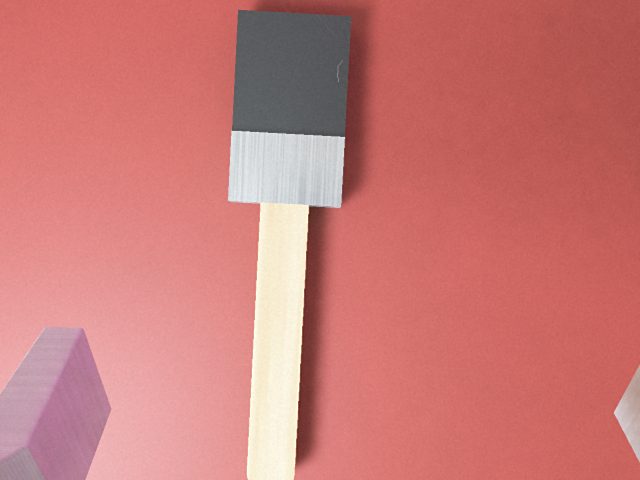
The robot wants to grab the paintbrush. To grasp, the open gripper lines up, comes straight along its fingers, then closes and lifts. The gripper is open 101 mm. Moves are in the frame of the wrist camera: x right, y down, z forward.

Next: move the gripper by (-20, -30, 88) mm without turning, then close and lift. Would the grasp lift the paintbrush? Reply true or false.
false

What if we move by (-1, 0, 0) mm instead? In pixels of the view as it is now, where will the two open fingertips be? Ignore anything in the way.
(94, 372) and (629, 375)

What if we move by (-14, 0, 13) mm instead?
(59, 356) and (534, 360)

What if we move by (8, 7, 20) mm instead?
(169, 381) and (616, 385)
